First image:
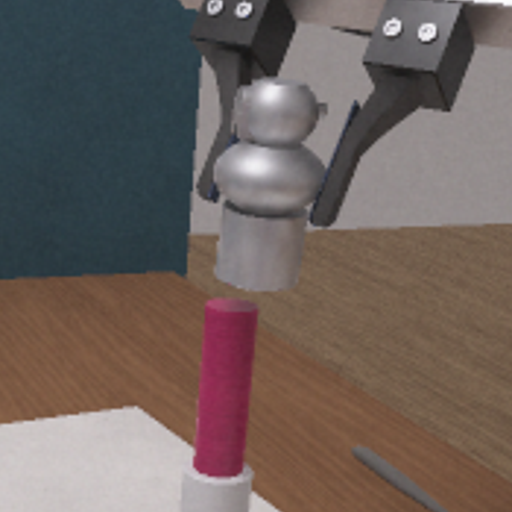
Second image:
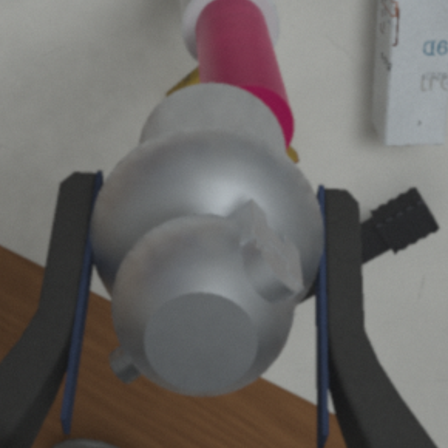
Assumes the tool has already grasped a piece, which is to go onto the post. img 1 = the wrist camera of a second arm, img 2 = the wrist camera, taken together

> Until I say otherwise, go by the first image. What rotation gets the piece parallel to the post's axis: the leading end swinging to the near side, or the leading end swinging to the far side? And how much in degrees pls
4.4 deg to the near side
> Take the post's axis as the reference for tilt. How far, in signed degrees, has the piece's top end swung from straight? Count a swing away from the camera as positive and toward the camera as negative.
-4.4°
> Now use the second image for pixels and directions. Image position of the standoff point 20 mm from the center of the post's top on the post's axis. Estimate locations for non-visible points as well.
[261, 193]
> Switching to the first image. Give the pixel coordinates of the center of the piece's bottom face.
[256, 278]
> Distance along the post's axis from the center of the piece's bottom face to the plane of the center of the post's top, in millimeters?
8 mm
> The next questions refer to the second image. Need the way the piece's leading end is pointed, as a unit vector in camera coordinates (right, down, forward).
[0.01, -0.29, 0.96]
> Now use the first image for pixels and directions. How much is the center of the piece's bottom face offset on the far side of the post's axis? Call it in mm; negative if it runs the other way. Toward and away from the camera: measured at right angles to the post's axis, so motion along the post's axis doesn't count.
-2
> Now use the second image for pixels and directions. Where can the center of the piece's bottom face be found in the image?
[212, 151]
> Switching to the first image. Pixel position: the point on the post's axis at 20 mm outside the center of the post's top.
[239, 225]
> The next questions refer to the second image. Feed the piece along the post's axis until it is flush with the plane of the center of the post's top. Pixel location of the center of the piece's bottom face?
[209, 127]
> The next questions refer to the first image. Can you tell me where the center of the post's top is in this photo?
[232, 305]
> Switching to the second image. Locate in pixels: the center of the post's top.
[249, 128]
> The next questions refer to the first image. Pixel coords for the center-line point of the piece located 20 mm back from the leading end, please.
[266, 197]
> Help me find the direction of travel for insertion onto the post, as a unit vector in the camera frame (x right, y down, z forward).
[-0.03, 0.94, 0.35]
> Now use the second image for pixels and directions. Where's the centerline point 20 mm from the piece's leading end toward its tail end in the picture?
[208, 216]
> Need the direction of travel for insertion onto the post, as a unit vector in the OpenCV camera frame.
[-0.06, -0.34, 0.94]
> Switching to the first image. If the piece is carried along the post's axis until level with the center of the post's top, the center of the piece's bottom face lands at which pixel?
[253, 309]
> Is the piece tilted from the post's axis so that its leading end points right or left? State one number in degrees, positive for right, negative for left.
-2.2
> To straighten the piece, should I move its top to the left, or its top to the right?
Top to the left
